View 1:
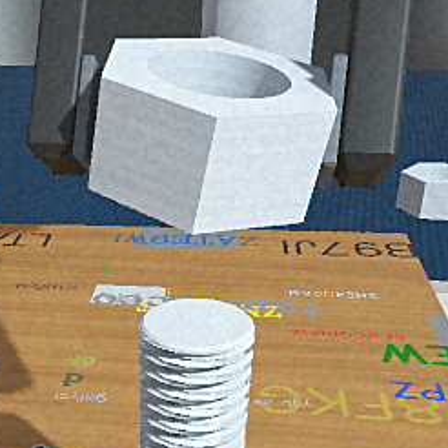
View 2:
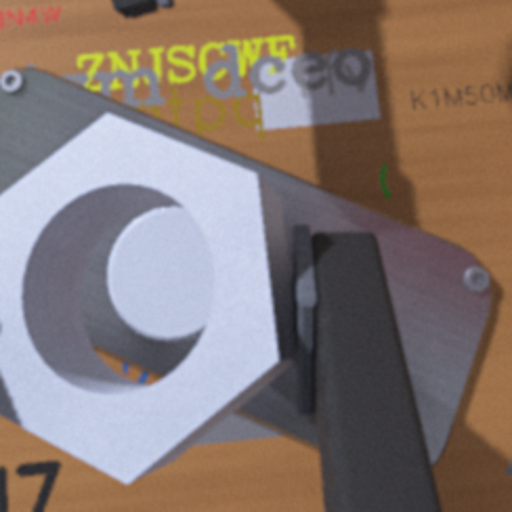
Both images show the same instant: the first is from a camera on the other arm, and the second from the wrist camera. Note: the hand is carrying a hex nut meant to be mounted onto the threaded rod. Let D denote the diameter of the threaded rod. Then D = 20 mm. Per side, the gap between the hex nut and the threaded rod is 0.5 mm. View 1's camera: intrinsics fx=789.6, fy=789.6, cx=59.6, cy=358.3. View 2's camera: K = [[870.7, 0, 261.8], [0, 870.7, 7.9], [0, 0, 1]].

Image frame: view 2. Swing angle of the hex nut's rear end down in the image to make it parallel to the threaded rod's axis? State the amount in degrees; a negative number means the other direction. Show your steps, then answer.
Leading end at (161, 292)
10 mm back along its center line: (137, 288)
If it were straight, that would be at (151, 297)
The difference has a component of 9.3 px up in the image
At about 9.45 px/mm, that's 9.3 / 9.45 = 1.0 mm
Its rear end leans asin(1.0 / 10) = 6° that way, so its leading end points down in the image
Answer: +6
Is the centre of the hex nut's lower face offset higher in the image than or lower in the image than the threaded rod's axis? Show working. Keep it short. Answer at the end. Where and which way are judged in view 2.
Leading end at (161, 292), threaded rod at (171, 272)
Gap along the axis ≈ 23.9 mm
Pushed straight on, it lands at (179, 283)
Its miss has a component of 10.2 px down in the image
Scale that way ≈ 7.03 px/mm
Offset = 10.2 / 7.03 = 1.5 mm
Answer: lower
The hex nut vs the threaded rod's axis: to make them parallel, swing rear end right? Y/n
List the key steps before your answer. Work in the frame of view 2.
Leading end at (161, 292)
10 mm back along its center line: (137, 288)
If it were straight, that would be at (151, 297)
The difference has a component of 15.3 px left
At about 8.99 px/mm, that's 15.3 / 8.99 = 1.7 mm
Its rear end leans asin(1.7 / 10) = 10° that way, so its leading end points right
Answer: yes
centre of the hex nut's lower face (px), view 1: (195, 181)
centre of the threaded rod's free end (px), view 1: (196, 321)
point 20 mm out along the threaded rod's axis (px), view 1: (201, 208)
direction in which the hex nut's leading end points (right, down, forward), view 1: [-0.09, 0.79, 0.61]
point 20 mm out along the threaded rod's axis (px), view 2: (155, 278)
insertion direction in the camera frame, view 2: [0.00, 0.26, 0.97]
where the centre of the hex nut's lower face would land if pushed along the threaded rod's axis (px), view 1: (190, 316)
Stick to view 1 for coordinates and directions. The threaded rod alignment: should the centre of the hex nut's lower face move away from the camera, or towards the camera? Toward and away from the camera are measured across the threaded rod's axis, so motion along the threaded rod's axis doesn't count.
towards
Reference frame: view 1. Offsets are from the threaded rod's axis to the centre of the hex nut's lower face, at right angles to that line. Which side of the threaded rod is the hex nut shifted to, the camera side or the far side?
The far side, 1.6 mm.
